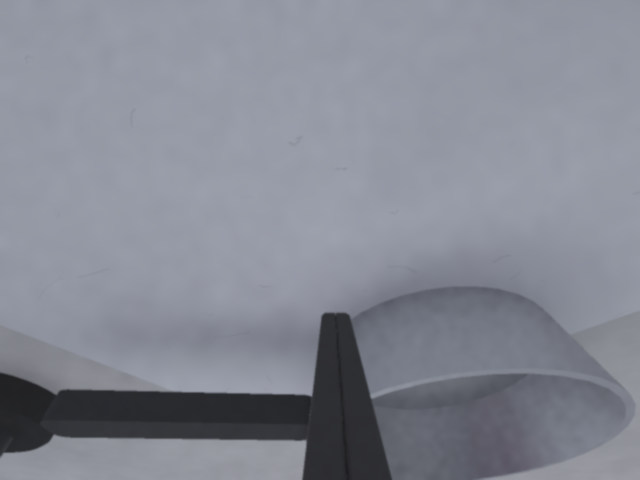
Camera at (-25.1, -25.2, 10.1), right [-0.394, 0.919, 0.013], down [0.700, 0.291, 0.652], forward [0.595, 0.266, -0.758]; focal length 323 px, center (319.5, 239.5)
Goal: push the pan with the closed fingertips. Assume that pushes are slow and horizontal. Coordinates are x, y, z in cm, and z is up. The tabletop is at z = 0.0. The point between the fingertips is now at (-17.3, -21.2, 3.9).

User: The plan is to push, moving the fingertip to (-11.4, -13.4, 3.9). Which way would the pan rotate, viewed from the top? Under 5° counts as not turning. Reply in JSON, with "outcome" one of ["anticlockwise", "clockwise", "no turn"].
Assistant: {"outcome": "no turn"}

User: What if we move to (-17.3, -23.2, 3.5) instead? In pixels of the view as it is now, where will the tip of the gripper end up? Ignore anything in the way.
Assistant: (278, 296)

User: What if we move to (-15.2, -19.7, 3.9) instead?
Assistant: (348, 361)

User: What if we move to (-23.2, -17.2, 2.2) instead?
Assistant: (549, 190)

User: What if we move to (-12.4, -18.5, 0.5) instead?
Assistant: (339, 330)
